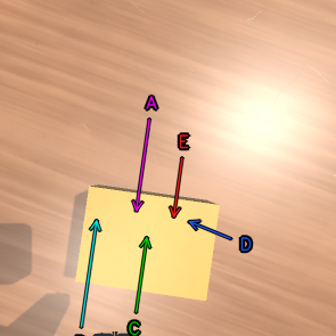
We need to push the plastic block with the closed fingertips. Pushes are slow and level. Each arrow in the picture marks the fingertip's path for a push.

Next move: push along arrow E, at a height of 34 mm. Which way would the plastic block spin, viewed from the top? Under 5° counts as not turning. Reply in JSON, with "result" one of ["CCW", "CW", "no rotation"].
{"result": "CW"}
